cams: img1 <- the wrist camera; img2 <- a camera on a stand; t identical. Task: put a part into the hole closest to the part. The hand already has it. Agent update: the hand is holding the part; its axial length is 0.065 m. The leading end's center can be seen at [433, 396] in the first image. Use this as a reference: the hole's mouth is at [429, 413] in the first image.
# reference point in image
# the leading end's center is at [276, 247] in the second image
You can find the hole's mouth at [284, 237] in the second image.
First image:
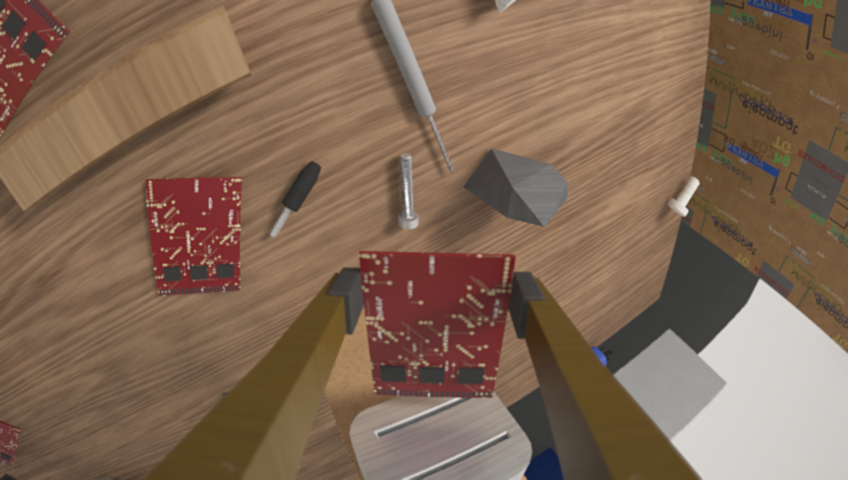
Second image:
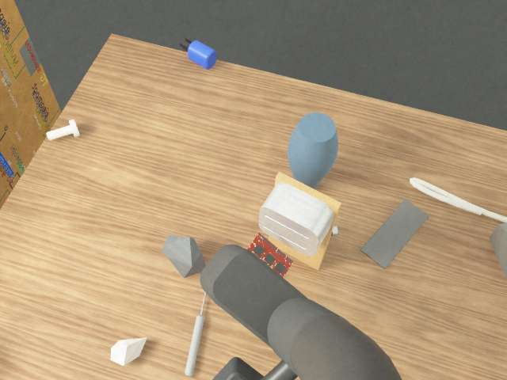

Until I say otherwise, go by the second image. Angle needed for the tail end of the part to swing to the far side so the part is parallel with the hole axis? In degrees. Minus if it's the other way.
-5
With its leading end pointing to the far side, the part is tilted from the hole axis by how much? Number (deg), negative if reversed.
-5
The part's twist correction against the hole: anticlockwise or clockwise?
The twist correction is anticlockwise.
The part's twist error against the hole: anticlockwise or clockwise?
The twist error is clockwise.
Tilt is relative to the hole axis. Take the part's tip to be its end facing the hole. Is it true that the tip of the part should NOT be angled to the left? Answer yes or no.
no
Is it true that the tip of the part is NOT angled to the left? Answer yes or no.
yes
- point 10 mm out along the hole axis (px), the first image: [429, 401]
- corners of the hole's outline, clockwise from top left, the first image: [376, 432], [476, 390], [479, 394], [378, 436]
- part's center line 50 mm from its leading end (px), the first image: [436, 295]
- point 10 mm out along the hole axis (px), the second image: [279, 245]
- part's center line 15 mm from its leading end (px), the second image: [268, 259]
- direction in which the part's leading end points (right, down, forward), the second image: [0.55, -0.75, 0.37]
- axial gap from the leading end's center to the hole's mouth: 13.2 mm
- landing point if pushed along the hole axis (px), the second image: [283, 236]
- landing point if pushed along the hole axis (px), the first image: [432, 412]
